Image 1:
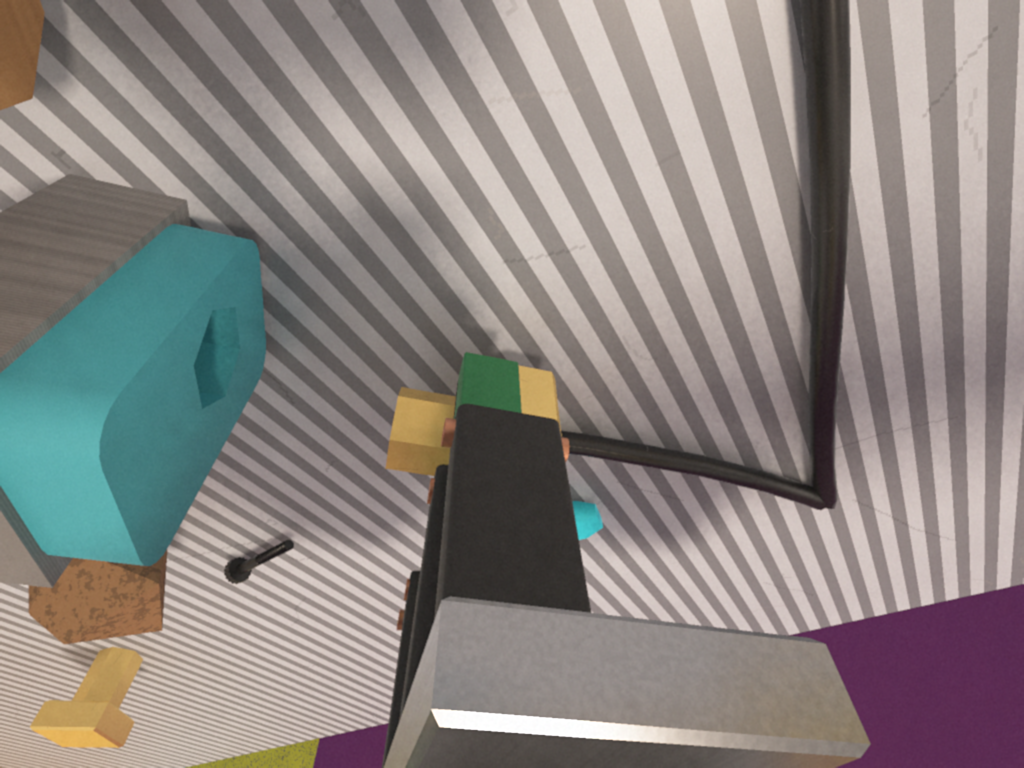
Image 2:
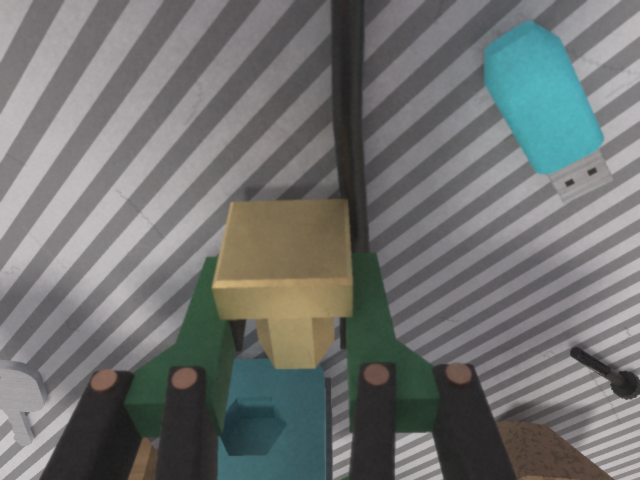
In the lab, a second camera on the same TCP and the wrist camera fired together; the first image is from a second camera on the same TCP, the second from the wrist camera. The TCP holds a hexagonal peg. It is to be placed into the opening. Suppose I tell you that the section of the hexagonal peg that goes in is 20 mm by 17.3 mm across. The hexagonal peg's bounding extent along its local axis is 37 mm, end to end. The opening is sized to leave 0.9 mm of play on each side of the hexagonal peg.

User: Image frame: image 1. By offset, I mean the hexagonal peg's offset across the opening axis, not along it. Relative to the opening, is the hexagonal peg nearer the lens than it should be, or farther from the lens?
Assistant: Farther
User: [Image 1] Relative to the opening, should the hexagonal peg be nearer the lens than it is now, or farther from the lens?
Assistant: Nearer
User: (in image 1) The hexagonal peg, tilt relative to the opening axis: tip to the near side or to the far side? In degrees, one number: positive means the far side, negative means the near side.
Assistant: 0
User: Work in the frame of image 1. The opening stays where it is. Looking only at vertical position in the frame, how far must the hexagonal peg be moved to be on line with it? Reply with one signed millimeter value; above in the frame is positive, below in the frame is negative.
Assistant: +9 mm
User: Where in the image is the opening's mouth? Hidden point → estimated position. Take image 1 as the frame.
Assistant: (219, 356)
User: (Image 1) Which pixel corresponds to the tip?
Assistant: (393, 426)
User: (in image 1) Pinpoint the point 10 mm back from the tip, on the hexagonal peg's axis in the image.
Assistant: (435, 433)
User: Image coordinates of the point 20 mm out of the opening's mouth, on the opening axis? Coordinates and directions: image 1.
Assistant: (323, 374)
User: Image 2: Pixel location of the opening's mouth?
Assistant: (250, 425)
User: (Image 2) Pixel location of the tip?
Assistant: (296, 341)
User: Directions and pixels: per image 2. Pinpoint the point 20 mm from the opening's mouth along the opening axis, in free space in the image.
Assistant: (241, 388)
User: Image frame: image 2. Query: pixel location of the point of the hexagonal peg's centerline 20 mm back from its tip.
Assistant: (291, 288)
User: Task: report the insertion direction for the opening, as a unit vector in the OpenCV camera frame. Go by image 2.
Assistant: [0.03, 0.75, 0.66]
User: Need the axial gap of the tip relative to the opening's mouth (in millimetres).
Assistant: 35
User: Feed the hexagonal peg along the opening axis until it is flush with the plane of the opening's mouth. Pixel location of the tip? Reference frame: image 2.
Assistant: (304, 411)
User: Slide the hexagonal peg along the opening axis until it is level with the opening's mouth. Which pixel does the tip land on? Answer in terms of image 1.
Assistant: (235, 400)
